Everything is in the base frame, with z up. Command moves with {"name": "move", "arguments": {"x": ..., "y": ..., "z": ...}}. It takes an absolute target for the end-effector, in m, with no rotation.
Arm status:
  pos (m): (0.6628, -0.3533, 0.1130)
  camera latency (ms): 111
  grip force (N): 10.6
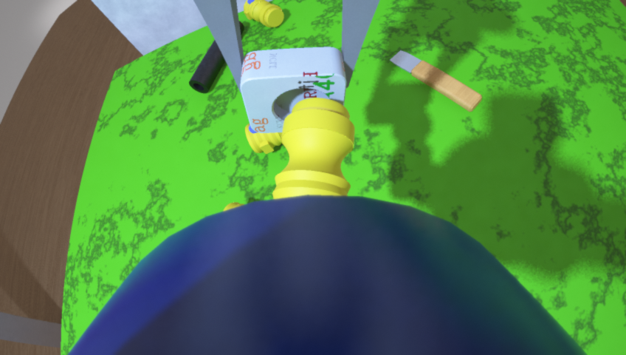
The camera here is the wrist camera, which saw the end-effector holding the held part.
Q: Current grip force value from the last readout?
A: 10.6 N
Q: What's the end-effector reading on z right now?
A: 0.1130 m
